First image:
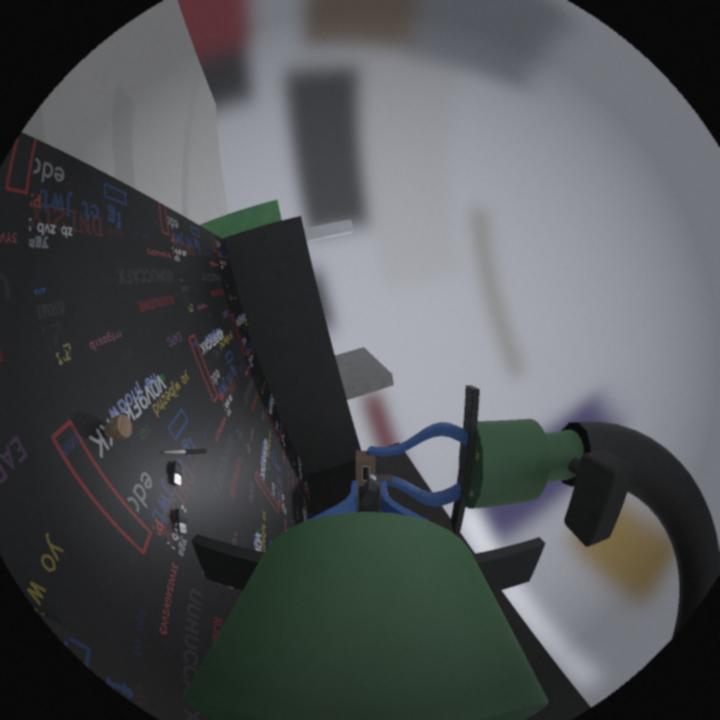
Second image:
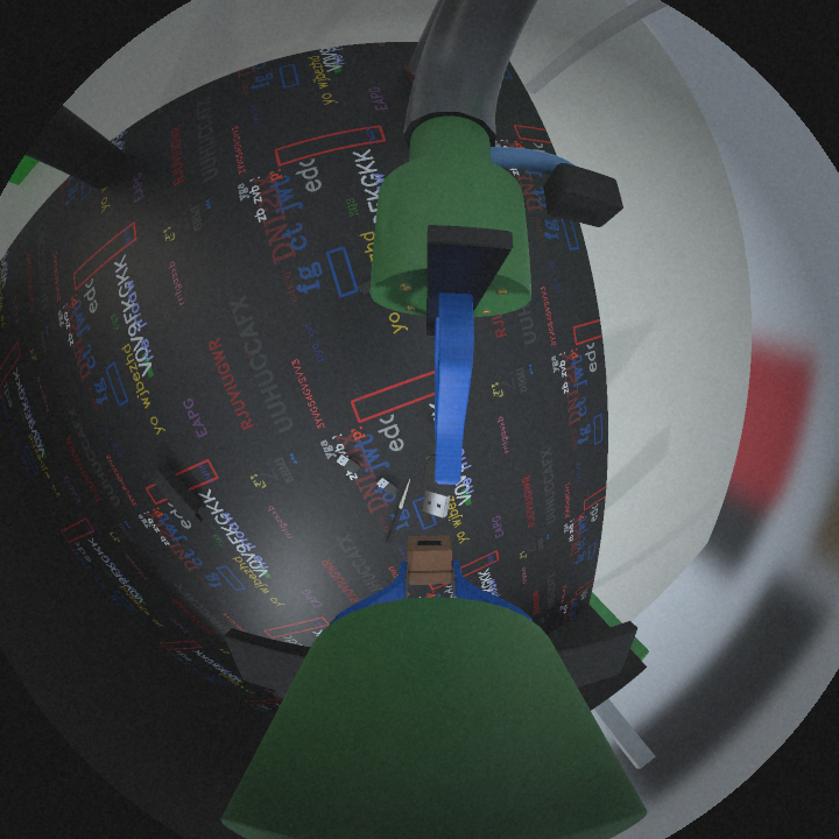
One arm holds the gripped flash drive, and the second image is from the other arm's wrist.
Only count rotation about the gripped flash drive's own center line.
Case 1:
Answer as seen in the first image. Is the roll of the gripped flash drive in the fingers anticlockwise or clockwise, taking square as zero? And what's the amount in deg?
clockwise, 30°

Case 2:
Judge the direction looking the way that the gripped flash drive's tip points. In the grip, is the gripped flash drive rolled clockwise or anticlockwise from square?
clockwise

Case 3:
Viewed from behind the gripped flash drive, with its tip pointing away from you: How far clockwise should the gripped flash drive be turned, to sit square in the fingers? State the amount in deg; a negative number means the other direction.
-30

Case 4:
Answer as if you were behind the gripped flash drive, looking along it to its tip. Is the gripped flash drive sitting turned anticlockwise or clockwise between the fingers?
clockwise
